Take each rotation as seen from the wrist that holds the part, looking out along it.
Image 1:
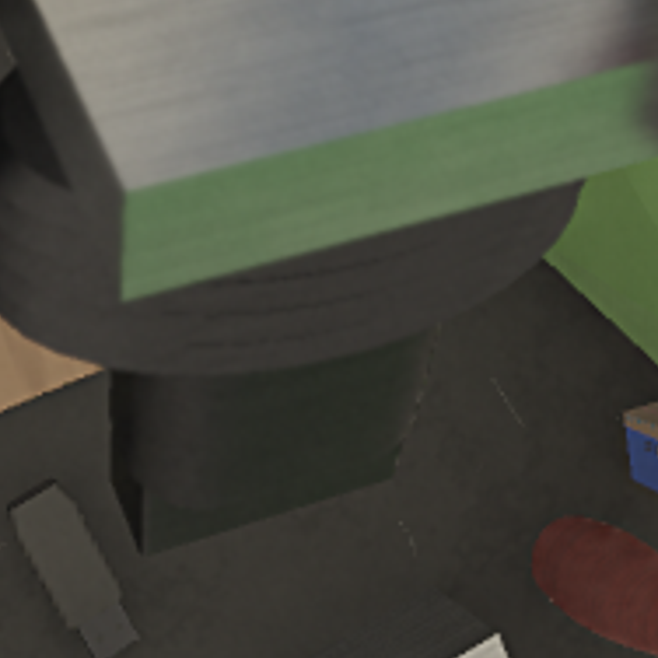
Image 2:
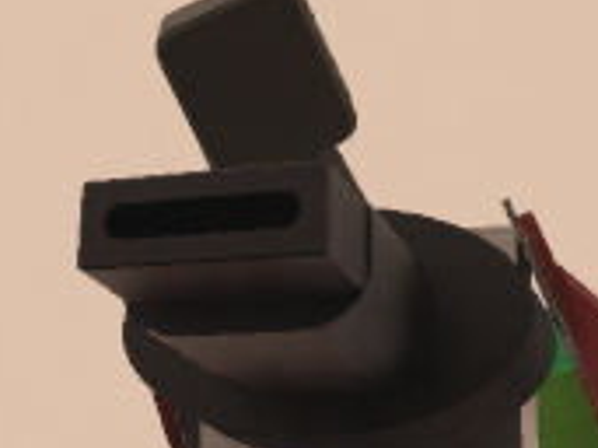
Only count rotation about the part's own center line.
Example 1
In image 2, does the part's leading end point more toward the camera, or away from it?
toward
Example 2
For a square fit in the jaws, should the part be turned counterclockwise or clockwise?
clockwise
